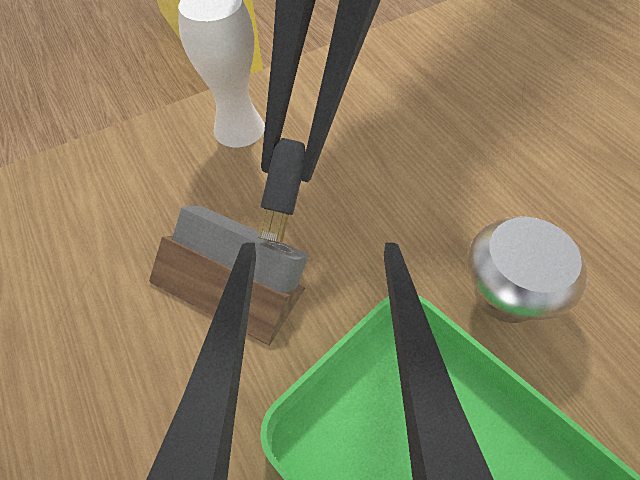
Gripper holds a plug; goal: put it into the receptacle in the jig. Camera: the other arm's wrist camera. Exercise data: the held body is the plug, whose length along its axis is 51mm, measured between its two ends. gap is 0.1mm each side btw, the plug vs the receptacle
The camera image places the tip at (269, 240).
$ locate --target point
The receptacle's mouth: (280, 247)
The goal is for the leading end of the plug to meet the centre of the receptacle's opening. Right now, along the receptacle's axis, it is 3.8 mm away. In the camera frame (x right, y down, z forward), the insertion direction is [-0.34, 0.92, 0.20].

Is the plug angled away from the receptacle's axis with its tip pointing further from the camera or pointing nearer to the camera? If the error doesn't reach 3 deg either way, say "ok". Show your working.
If it were straight, the plug would be seen about 76° from end-on
It's seen about 87° from end-on
Its rear end leans 87 - 76 = 11° further from the camera, so its tip points nearer to the camera
Answer: Nearer

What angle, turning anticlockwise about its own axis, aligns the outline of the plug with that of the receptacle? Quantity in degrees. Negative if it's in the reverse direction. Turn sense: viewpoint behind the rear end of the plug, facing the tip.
-10

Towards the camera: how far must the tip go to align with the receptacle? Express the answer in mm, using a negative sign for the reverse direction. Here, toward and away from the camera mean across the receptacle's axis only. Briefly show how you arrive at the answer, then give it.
Tip at (269, 240), receptacle at (280, 247)
Gap along the axis ≈ 3.8 mm
Pushed straight in, it lands at (267, 247)
Its miss has a component of 4.3 px nearer to the camera
Scale that way ≈ 0.49 px/mm
Offset = 4.3 / 0.49 = 8.8 mm
Answer: -8.8

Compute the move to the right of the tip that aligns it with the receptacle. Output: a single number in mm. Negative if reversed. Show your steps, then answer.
Tip at (269, 240), receptacle at (280, 247)
Gap along the axis ≈ 3.8 mm
Pushed straight in, it lands at (267, 247)
Its miss has a component of 12.7 px to the left
Scale that way ≈ 1.95 px/mm
Offset = 12.7 / 1.95 = 6.5 mm
Answer: 6.5

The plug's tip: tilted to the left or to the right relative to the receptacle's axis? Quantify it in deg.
Right, 6 deg
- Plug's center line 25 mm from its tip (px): (281, 191)
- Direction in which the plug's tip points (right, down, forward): [-0.23, 0.97, 0.02]
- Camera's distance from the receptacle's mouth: 24.2 cm
